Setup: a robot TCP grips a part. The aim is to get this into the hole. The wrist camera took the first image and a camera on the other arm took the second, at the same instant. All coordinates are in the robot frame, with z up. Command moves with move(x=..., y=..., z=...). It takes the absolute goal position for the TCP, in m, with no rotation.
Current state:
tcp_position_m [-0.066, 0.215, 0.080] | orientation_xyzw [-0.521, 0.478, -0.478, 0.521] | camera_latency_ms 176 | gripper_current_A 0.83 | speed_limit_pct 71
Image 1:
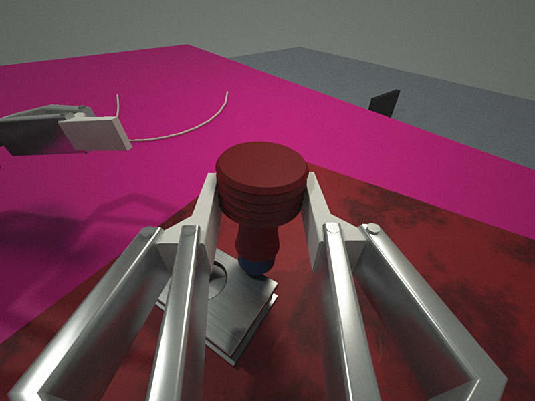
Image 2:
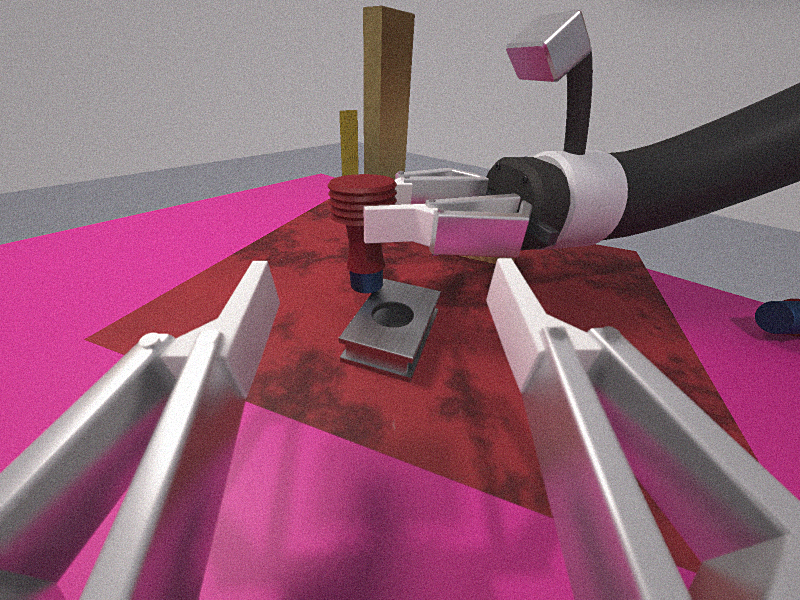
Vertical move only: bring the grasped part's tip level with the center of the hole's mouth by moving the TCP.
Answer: move(x=-0.066, y=0.215, z=0.077)
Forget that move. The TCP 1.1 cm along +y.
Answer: move(x=-0.066, y=0.226, z=0.080)
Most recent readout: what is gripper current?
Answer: 0.83 A
